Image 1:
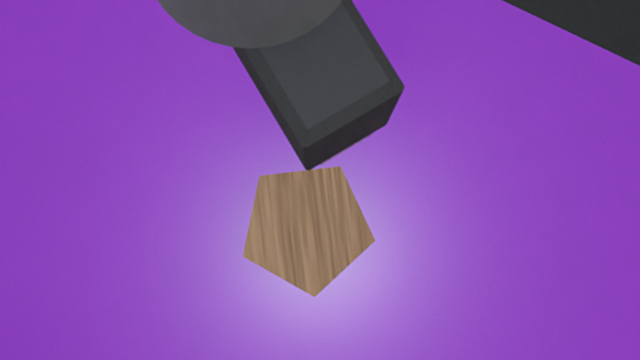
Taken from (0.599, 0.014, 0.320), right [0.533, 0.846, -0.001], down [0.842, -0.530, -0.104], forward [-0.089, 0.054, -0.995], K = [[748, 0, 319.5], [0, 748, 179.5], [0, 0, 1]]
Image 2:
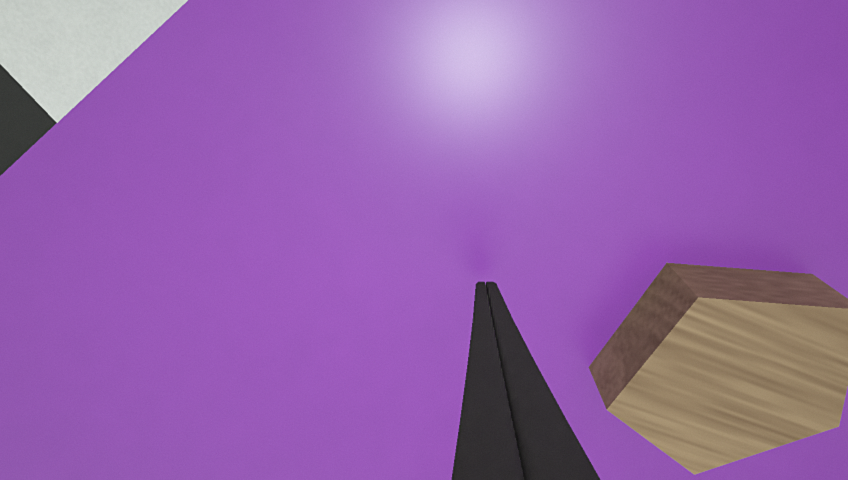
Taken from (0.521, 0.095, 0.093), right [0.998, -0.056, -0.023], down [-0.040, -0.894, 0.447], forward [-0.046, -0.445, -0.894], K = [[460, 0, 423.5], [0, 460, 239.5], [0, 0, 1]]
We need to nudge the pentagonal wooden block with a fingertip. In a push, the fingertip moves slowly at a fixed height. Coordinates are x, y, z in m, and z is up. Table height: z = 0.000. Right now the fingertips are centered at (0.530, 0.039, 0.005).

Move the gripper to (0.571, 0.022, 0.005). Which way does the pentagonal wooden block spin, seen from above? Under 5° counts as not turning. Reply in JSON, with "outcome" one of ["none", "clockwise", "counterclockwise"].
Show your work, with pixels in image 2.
The push goes from (485, 288) to (657, 341).
In image 2, it goes mostly right.
The center of mass is at (720, 367). Projected to the push's height, it's at (714, 361).
The push's line passes through the center of mass.
Pushing right, through the center of mass, slides it with almost no turn.
Answer: {"outcome": "none"}
